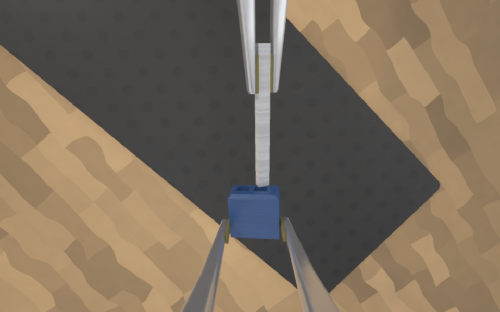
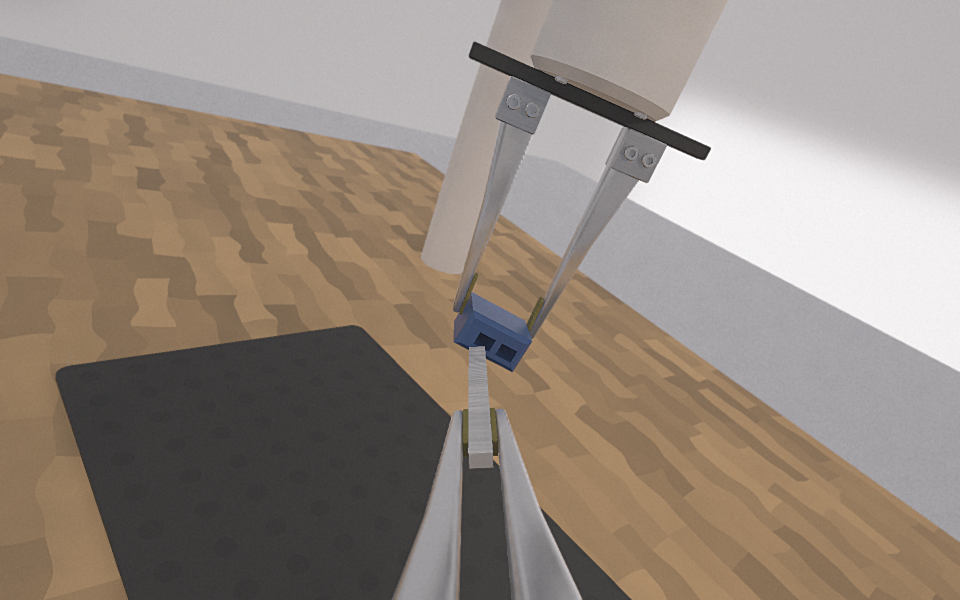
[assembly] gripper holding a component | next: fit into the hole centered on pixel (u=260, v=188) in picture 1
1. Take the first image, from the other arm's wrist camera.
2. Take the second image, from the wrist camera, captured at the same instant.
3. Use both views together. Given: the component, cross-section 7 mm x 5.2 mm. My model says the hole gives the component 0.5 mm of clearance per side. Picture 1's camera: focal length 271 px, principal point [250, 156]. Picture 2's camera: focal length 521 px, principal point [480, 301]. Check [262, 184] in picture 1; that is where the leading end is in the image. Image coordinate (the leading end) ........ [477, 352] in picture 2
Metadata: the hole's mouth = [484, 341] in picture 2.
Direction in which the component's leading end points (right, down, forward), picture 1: [0.02, 0.94, 0.35]
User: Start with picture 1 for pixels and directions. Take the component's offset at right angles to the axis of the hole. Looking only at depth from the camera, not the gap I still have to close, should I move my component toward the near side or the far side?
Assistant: Toward the near side.
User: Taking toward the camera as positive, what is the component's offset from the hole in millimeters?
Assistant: -5.6 mm
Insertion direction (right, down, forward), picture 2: [-0.04, -0.31, 0.95]
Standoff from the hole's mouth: 0.3 mm
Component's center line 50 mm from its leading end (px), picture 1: [262, 105]
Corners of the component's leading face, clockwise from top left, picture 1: [255, 183], [265, 181], [269, 185], [259, 187]
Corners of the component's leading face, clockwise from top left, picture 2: [468, 346], [484, 346], [485, 357], [469, 358]
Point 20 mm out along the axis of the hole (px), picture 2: [487, 360]
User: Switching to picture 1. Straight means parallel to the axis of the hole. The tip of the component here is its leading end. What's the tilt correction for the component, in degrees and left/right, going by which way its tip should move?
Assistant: 2° right
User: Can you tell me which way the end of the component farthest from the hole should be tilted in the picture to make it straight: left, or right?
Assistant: Left
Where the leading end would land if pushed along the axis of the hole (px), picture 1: [262, 184]
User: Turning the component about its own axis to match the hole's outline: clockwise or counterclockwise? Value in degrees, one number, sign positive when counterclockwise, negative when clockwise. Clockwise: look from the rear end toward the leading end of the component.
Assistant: -32
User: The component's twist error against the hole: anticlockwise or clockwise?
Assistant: The twist error is anticlockwise.
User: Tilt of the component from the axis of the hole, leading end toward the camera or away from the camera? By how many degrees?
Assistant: Away, 1°
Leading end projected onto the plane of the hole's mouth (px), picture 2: [477, 351]
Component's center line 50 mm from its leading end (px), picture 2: [478, 405]
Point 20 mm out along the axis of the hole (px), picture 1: [259, 158]
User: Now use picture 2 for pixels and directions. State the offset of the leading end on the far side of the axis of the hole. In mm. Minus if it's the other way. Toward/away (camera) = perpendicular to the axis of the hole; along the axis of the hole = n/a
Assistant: 4.3
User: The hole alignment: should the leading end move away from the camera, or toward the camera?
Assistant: Toward
